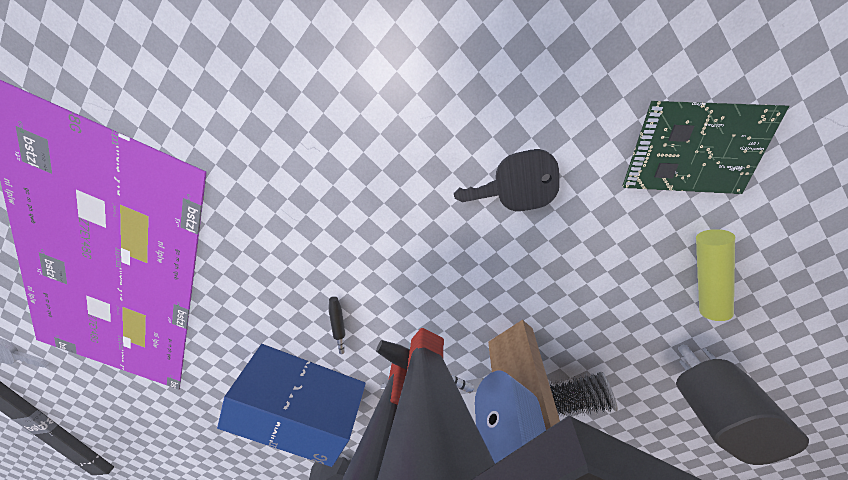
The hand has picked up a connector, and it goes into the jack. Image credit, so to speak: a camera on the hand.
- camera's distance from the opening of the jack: 14.0 cm
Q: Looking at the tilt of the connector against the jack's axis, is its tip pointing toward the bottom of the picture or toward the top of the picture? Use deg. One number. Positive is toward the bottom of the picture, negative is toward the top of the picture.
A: -9.1
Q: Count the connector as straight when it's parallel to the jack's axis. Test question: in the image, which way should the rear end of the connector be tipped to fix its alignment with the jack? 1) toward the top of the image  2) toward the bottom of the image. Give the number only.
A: 1
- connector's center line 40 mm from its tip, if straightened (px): (392, 332)
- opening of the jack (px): (492, 419)
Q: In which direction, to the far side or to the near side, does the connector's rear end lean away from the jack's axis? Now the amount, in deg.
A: far side, 6.5°
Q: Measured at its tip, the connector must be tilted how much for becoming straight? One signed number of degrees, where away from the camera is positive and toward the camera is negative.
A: +6.5°
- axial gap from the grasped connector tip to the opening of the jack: 11.1 mm
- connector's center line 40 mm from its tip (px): (380, 346)
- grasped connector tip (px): (471, 389)
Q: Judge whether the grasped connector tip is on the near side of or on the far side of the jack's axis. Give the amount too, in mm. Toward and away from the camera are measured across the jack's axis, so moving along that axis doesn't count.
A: far side, 4.7 mm
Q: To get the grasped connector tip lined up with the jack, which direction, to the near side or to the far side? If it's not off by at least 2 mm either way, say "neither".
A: near side
